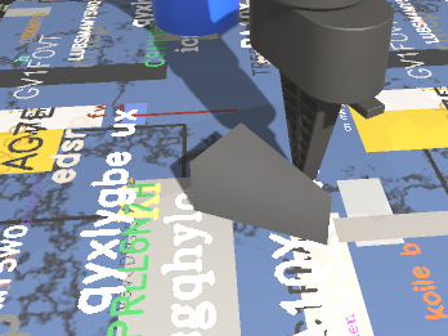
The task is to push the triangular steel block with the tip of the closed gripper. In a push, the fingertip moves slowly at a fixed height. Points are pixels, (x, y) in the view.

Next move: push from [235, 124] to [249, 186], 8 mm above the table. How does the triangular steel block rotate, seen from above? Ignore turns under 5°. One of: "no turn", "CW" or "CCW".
no turn
